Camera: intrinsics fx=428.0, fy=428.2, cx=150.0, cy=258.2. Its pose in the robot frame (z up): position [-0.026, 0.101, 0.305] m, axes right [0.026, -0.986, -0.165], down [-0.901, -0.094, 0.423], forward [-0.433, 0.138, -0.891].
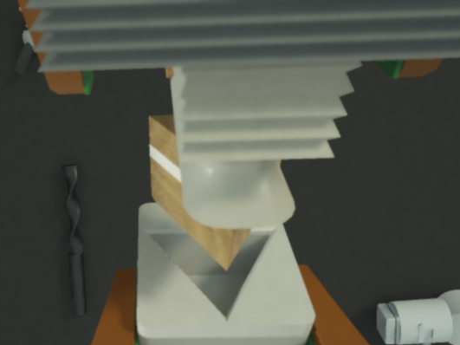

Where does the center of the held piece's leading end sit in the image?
(216, 220)
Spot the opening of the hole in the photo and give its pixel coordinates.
(215, 254)
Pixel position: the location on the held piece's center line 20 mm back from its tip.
(224, 143)
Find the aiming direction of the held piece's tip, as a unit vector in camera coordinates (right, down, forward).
[0.03, 0.72, 0.69]
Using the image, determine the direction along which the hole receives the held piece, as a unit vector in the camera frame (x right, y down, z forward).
[0.03, 0.72, 0.69]
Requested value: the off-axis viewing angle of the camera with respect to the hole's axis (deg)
47
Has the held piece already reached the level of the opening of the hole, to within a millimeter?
no
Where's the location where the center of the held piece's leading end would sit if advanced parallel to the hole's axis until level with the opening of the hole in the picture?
(211, 272)
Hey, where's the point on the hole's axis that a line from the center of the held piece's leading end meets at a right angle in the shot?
(220, 202)
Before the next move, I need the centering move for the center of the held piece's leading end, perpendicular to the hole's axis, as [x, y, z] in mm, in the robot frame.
[2.3, -0.6, -6.7]
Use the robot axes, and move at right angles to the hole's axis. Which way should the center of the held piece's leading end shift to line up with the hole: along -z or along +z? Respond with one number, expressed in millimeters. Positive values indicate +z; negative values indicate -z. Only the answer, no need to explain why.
-6.7
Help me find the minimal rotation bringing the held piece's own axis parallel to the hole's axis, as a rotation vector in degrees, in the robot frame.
[0, 0, 0]
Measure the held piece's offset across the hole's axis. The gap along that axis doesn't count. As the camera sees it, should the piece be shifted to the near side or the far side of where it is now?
the far side
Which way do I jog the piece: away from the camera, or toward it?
away
